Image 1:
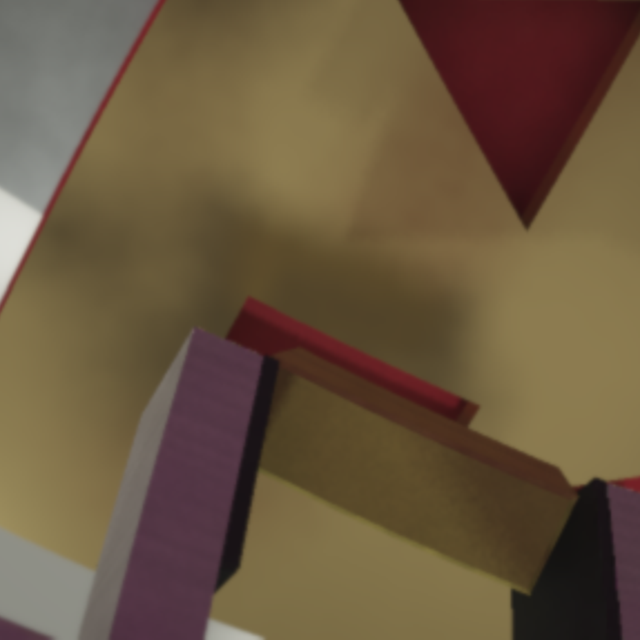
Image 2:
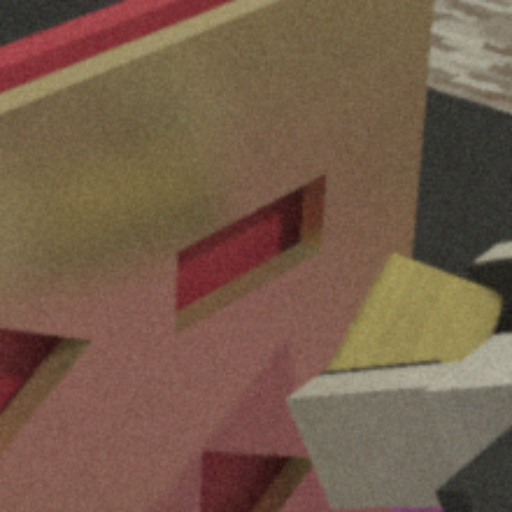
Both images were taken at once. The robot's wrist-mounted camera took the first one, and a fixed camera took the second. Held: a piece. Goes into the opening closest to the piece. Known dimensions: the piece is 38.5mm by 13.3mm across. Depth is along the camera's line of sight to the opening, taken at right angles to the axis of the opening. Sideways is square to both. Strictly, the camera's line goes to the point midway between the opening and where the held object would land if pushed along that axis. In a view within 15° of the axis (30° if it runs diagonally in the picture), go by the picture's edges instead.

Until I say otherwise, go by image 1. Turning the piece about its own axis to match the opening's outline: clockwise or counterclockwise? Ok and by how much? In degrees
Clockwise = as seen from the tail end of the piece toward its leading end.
clockwise, 3°

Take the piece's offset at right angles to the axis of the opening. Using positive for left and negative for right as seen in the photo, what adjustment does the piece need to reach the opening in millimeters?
+6.4 mm

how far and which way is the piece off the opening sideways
6.4 mm right

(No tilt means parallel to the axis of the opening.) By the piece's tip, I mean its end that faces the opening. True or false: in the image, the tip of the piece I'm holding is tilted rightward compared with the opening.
True

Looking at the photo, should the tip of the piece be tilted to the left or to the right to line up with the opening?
To the left.

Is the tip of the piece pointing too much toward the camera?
No

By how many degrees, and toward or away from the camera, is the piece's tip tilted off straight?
22 degrees, away from the camera.

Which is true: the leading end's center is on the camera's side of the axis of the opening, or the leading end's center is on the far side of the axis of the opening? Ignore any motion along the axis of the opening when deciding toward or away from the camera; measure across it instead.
camera's side

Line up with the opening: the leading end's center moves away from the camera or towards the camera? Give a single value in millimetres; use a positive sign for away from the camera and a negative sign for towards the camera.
1.5
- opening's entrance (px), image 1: [342, 398]
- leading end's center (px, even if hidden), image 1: [408, 452]
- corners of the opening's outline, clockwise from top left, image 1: [248, 295], [481, 405], [429, 488], [197, 386]
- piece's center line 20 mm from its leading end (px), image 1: [400, 476]
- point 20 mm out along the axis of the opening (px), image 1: [360, 456]
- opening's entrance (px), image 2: [253, 251]
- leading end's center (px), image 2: [350, 338]
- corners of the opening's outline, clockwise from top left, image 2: [177, 252], [326, 172], [321, 251], [174, 336]
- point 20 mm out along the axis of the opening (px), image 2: [338, 291]
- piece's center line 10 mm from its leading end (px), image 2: [403, 359]
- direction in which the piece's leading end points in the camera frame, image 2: [-0.91, -0.33, 0.24]
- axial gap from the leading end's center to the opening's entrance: 25.8 mm
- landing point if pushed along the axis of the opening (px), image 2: [240, 284]
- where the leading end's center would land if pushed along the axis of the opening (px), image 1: [377, 378]

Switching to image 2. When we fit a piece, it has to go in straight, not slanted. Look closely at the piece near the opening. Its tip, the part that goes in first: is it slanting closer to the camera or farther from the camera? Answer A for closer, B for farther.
A

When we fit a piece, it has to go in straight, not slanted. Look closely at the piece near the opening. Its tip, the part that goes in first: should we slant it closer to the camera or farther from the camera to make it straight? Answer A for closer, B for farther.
B
